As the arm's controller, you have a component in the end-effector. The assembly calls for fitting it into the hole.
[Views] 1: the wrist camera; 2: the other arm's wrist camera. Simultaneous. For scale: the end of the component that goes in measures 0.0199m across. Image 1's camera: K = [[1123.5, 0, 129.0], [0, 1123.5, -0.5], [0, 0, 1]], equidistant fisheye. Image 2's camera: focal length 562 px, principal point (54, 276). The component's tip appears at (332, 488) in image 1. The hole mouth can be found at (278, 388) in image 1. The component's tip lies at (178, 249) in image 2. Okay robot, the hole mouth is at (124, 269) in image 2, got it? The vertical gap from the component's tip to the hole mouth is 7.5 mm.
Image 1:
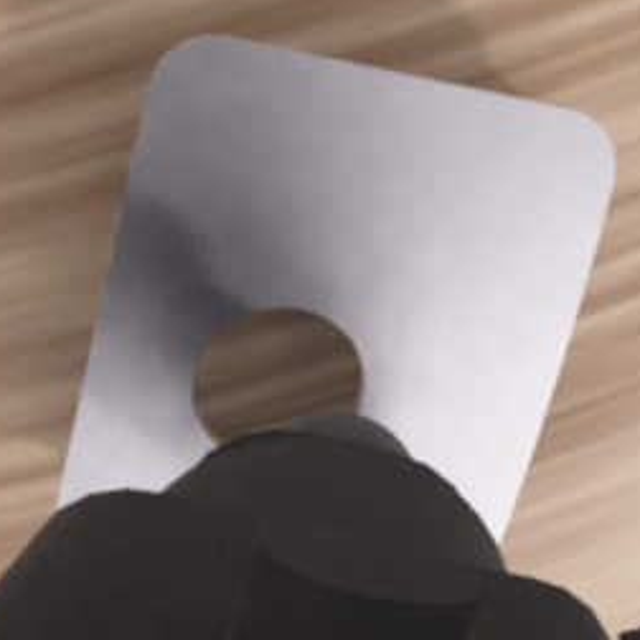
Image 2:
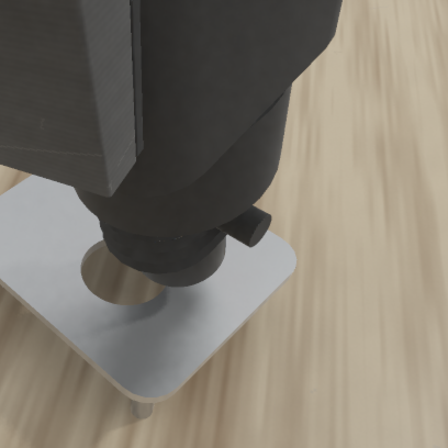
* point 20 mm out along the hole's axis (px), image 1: (298, 465)
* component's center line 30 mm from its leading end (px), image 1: (310, 610)
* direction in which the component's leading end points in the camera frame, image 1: [0.23, 0.04, 0.97]
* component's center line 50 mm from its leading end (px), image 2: (163, 66)
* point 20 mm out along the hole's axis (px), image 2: (131, 208)
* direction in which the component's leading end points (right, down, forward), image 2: [0.23, 0.49, 0.84]
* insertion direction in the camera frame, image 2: [0.03, 0.61, 0.79]
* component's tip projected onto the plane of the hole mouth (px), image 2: (173, 270)
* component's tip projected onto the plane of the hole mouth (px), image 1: (323, 460)
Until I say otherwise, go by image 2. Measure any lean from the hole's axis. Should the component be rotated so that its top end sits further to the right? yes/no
yes
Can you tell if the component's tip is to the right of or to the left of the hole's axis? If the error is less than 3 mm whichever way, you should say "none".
right
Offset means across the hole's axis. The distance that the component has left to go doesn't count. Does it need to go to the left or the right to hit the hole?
left
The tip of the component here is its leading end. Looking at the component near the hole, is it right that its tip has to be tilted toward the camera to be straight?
Yes
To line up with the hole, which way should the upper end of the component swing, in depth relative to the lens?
Away from the lens
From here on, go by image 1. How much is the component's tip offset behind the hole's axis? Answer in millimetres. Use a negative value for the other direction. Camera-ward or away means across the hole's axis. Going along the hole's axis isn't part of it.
11.0
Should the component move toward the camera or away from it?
toward
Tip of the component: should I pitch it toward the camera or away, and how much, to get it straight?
Toward, 9°
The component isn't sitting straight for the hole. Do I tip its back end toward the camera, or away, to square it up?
Away
